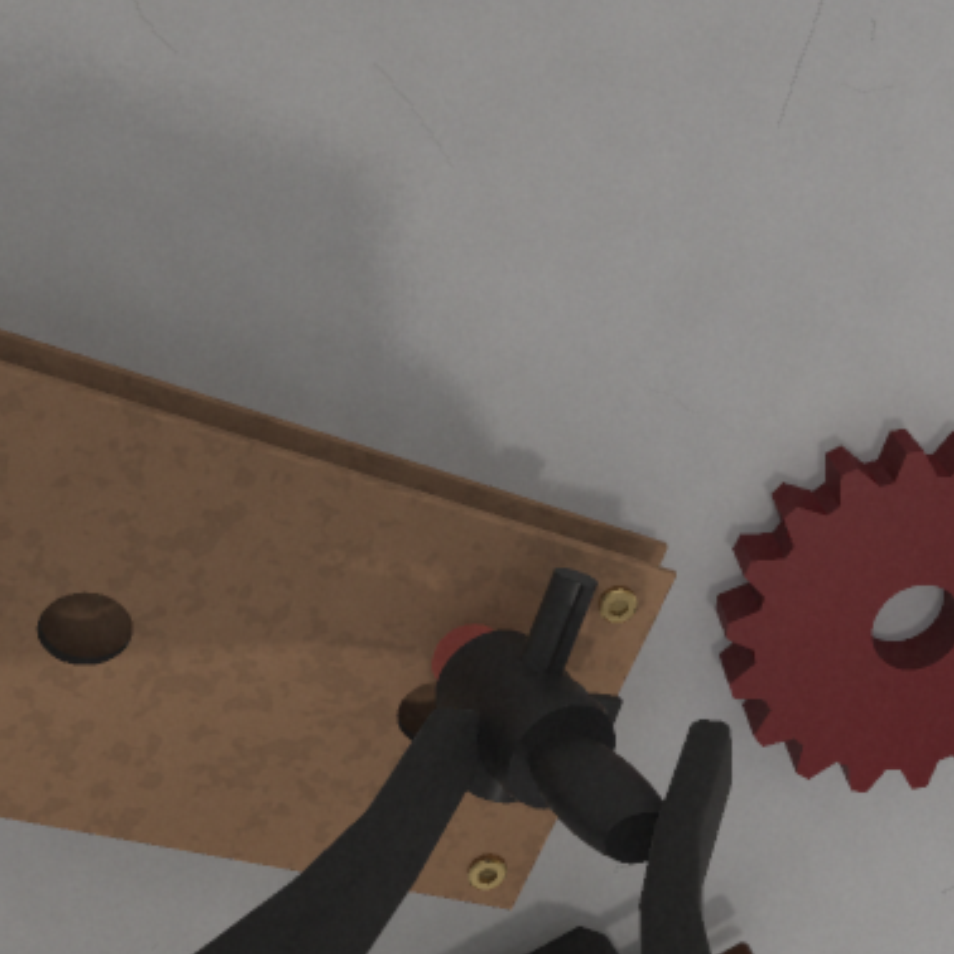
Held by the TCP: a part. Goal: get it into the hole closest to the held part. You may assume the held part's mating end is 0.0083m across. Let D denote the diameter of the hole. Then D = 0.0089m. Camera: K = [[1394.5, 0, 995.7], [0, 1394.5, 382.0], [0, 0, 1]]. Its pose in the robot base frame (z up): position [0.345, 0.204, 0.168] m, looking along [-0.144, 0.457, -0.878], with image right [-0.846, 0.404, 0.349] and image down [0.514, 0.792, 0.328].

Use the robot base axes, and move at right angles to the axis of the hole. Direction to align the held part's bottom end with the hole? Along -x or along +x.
+x
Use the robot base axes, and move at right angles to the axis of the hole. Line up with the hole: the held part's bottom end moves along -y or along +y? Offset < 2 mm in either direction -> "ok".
+y
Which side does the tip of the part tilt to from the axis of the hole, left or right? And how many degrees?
20.4° left
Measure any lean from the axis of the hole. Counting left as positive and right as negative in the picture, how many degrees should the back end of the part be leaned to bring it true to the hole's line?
20.4°
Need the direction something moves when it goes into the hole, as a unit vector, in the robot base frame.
[0.00, 0.00, -1.00]
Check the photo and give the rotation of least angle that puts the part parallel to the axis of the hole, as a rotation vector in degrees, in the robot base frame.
[9, 19, 0]
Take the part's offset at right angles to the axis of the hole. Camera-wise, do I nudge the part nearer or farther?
farther
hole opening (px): [436, 713]
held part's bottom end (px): [463, 653]
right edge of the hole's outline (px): [476, 710]
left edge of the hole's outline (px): [396, 717]
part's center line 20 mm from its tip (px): [535, 727]
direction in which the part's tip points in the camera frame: [-0.66, -0.26, 0.71]
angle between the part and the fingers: 40.8°
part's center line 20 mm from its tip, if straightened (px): [466, 747]
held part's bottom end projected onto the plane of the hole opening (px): [463, 647]
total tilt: 20.5°
